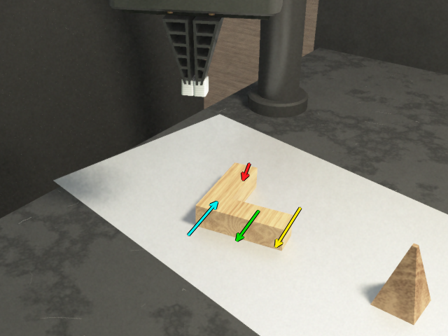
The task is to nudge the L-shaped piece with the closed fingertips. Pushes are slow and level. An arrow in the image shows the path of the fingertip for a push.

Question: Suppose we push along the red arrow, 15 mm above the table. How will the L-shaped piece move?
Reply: It slides along with almost no turn.
